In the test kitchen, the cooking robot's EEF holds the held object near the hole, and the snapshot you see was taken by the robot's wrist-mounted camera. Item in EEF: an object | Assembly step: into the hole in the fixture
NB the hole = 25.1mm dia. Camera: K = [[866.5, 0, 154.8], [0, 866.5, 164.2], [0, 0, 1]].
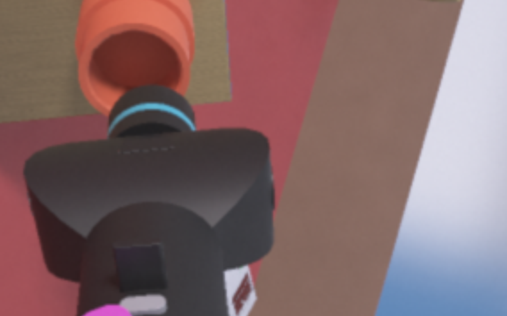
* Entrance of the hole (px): [134, 74]
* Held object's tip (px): [151, 121]
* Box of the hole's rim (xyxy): [88, 32, 180, 114]
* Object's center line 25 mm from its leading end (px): [152, 177]
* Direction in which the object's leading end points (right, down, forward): [0.00, -0.56, 0.83]
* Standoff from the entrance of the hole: 21.6 mm
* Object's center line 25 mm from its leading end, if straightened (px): [152, 177]
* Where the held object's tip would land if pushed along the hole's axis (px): [151, 80]
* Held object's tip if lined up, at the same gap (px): [132, 114]
